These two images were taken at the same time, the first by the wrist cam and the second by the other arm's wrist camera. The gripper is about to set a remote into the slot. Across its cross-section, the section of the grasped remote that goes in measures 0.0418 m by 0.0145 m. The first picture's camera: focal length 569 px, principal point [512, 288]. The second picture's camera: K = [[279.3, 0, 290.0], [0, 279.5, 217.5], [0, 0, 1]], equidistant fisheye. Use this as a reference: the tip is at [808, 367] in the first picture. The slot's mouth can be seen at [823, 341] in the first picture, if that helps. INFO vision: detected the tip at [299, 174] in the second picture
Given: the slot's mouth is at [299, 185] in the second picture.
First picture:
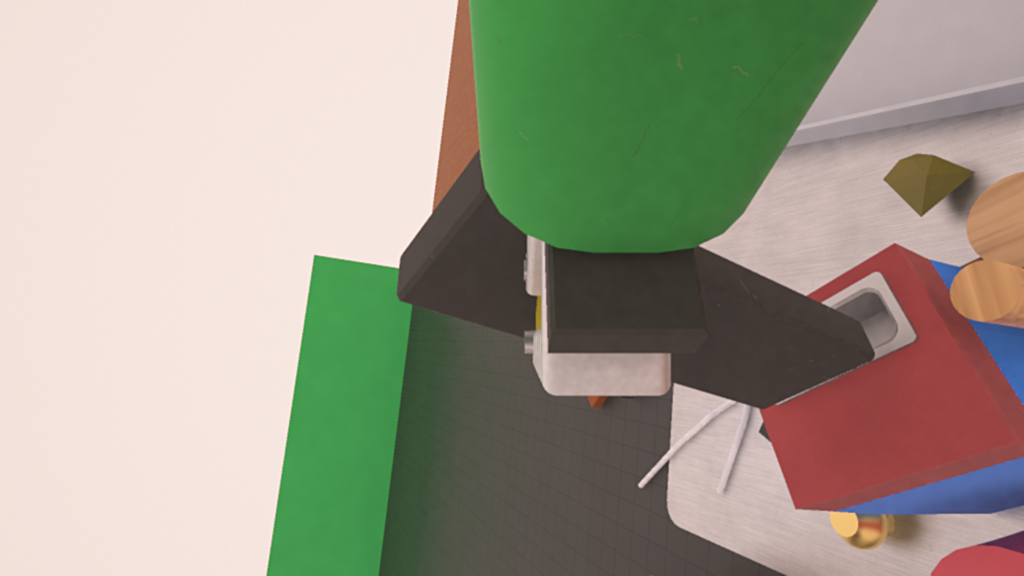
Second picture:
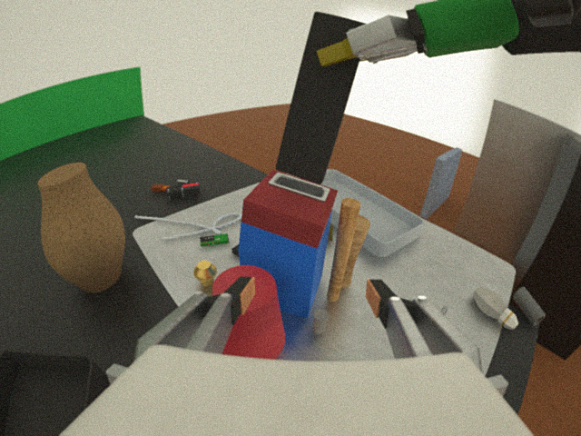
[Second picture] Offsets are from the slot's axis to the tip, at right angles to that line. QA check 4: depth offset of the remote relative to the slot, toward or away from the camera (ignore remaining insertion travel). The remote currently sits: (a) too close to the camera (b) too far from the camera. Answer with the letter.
a
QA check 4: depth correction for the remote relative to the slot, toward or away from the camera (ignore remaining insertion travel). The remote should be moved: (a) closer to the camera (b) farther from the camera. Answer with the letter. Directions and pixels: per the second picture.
b
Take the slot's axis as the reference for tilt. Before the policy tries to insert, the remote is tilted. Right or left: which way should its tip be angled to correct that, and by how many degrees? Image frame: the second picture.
Right, 2 degrees
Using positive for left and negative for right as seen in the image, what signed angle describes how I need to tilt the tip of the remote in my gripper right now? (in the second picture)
-2°
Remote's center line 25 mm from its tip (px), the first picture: [758, 348]
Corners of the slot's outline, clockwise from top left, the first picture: [761, 348], [872, 286], [898, 333], [778, 391]
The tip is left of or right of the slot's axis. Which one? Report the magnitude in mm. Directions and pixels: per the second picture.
2.5 mm left
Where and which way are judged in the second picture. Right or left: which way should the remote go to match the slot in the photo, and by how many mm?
Right, 2.5 mm
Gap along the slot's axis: 16.7 mm
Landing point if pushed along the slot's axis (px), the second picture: [295, 191]
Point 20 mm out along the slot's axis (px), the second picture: [304, 166]
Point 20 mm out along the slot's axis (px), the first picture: [787, 331]
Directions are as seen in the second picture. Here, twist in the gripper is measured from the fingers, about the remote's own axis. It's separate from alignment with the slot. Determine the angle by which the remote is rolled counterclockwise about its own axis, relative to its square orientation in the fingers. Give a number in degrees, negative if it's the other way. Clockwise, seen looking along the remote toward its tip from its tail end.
+9
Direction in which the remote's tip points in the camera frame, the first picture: [0.84, 0.29, 0.46]
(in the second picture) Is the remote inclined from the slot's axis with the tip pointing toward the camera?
Yes
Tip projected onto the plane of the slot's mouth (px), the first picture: [837, 374]
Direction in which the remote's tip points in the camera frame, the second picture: [-0.23, 0.83, 0.51]
